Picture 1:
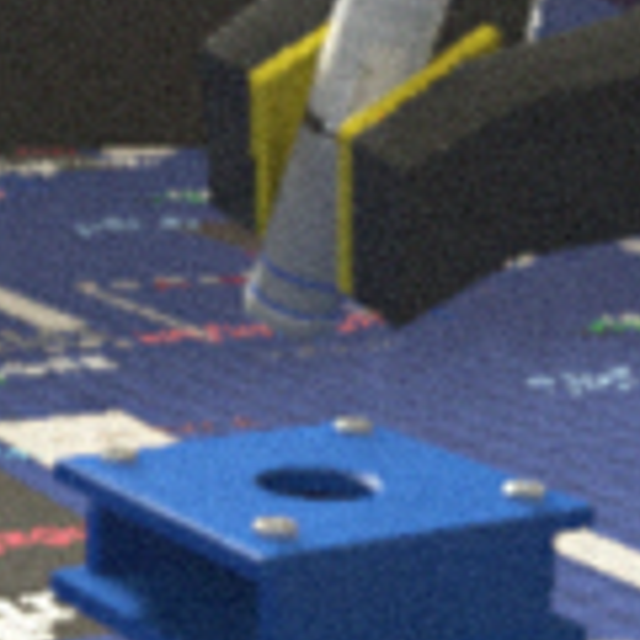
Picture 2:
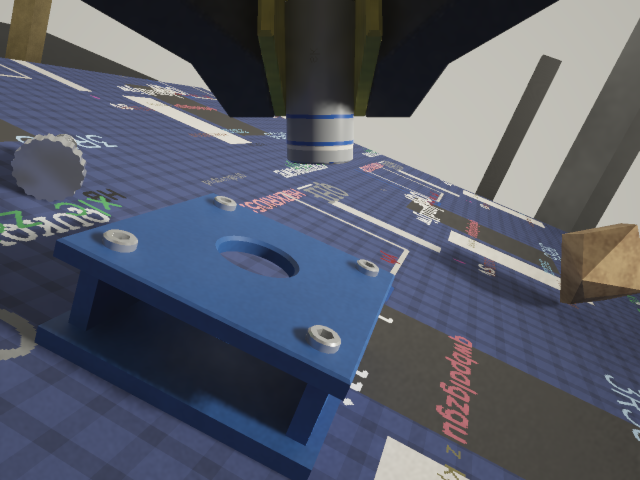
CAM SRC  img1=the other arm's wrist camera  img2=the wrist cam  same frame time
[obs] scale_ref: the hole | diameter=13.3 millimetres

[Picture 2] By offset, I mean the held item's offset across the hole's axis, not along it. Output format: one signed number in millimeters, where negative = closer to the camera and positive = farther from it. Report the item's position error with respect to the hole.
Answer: 1.5

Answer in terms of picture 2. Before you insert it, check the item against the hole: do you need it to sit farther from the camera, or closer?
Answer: Closer

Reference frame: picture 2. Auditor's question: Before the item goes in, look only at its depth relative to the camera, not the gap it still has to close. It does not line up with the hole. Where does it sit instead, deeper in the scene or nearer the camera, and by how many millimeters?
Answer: Deeper in the scene, 1.5 mm

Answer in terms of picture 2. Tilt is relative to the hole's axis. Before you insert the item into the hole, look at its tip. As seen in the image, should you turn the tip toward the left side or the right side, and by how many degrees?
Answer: The left side, 21 degrees

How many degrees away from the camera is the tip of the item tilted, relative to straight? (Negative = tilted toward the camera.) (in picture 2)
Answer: -3°

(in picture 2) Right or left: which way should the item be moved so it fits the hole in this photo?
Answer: left
